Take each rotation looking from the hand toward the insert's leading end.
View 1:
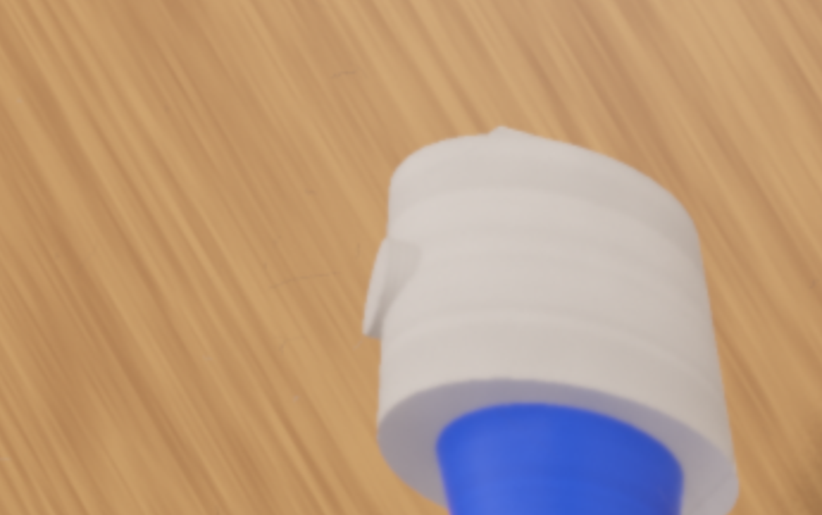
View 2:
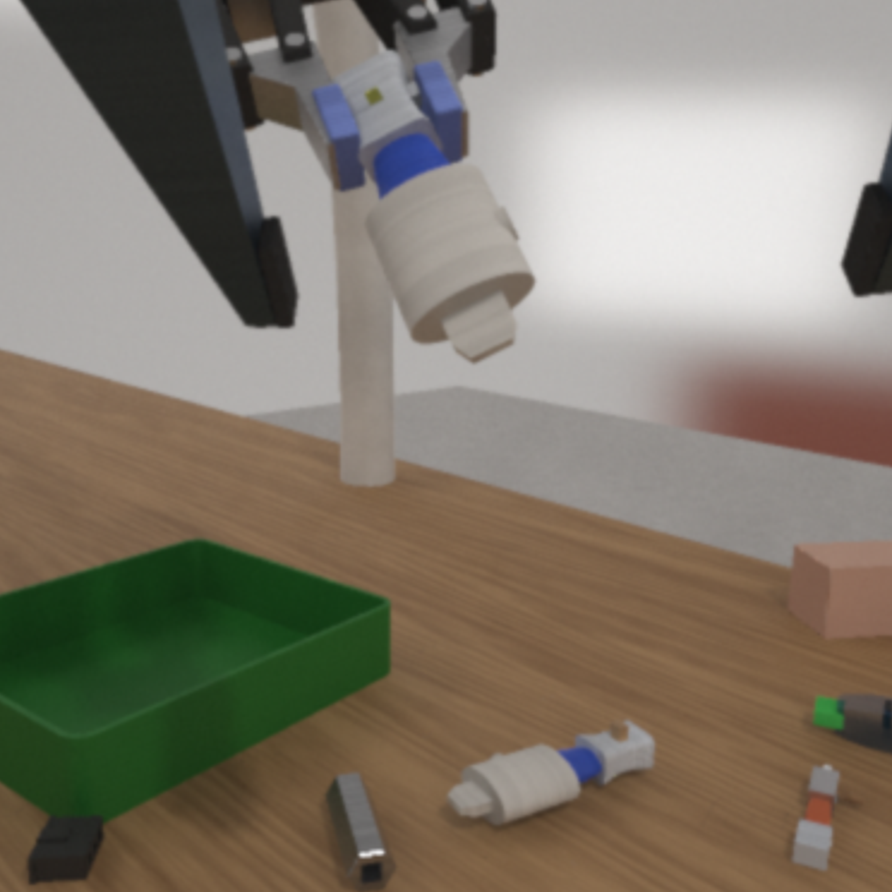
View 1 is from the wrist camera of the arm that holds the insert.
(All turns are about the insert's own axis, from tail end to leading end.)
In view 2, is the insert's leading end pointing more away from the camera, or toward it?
Toward
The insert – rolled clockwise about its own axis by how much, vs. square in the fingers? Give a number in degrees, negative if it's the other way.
18
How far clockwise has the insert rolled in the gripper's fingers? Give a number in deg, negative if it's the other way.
18
